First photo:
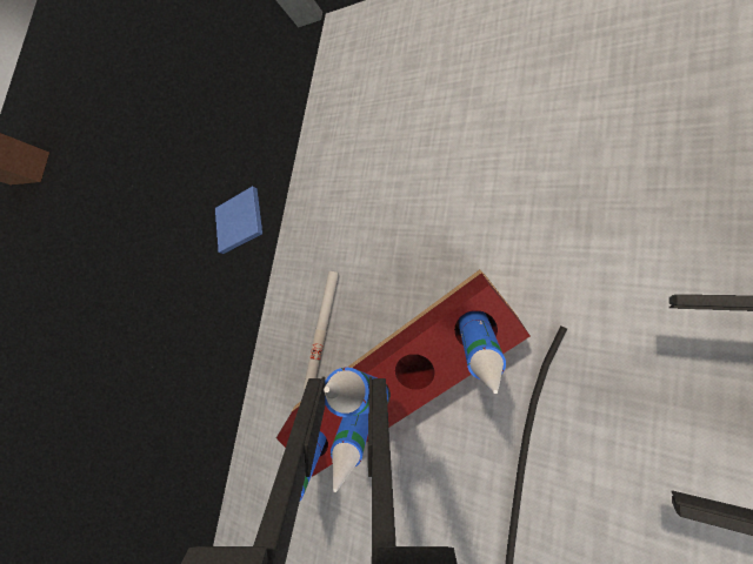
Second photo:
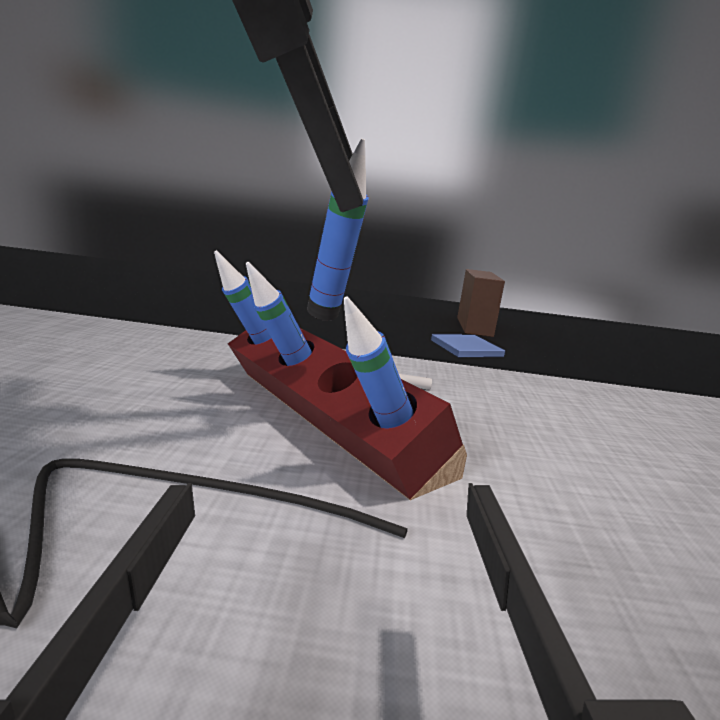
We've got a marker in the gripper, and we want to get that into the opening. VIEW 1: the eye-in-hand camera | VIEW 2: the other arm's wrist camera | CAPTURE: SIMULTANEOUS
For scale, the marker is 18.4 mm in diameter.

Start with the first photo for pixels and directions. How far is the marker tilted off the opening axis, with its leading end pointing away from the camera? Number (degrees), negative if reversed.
33

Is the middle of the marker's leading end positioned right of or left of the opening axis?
left

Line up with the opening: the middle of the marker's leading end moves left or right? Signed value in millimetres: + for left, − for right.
-21.5

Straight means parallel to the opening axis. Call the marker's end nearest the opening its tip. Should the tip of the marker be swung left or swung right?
It should be swung left.

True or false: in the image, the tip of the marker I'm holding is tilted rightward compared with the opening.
True
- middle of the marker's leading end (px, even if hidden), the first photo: [374, 394]
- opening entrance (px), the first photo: [414, 372]
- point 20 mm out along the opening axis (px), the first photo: [413, 388]
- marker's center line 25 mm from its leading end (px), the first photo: [366, 393]
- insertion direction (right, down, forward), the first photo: [0.15, -0.25, 0.96]
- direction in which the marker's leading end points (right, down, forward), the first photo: [0.17, 0.32, 0.93]
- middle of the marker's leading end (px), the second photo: [322, 312]
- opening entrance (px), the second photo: [338, 377]
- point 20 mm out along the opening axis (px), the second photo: [325, 351]
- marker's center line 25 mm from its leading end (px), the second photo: [331, 274]
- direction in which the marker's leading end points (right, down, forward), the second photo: [-0.25, 0.79, 0.57]
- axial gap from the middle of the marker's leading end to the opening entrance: 31.5 mm
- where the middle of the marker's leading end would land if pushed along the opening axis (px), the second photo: [341, 353]
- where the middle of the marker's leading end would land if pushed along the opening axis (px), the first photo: [381, 367]
